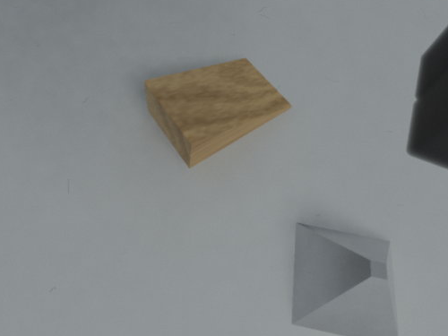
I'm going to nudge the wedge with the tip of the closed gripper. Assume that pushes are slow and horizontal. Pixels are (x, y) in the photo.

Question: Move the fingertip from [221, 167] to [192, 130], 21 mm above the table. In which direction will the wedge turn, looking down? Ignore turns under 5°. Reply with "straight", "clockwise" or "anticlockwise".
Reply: clockwise
